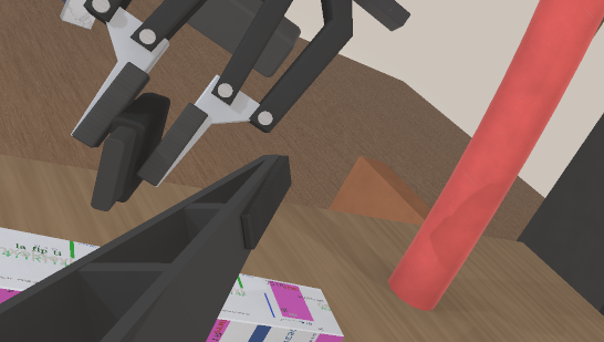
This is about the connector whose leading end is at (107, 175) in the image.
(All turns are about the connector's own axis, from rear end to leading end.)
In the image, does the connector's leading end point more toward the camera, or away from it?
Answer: toward
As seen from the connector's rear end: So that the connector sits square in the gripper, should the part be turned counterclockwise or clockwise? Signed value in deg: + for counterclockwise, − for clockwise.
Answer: 18.8
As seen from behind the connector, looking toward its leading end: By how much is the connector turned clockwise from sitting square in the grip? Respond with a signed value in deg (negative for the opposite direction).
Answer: 18.8
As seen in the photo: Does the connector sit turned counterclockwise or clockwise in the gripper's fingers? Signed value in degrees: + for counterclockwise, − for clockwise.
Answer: 18.8
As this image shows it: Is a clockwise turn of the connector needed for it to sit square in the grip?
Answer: yes
